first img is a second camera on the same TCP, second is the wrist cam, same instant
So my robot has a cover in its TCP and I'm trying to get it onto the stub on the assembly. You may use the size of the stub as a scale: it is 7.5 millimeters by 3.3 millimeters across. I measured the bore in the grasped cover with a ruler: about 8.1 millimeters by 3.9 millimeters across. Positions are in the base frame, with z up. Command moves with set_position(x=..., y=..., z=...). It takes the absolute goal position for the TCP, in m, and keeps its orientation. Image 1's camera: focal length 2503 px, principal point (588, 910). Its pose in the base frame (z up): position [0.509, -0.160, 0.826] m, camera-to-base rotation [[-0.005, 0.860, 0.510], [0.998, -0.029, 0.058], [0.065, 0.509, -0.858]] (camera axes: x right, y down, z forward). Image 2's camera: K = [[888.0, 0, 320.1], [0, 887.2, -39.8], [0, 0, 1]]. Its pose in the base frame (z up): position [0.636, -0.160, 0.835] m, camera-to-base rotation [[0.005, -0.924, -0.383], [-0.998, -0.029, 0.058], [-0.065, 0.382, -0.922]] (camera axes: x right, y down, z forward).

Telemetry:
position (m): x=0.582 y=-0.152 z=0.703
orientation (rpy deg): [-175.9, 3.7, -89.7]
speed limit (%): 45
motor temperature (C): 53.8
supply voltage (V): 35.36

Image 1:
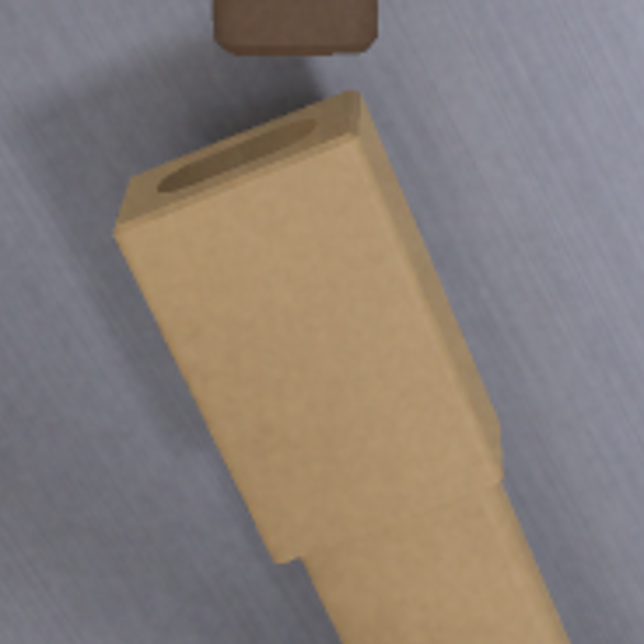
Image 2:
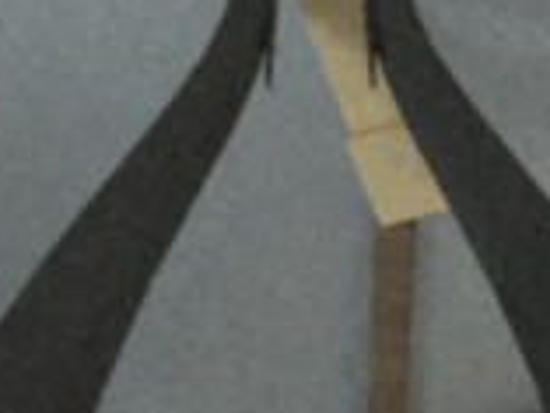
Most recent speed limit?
45%
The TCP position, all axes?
x=0.582 y=-0.152 z=0.703
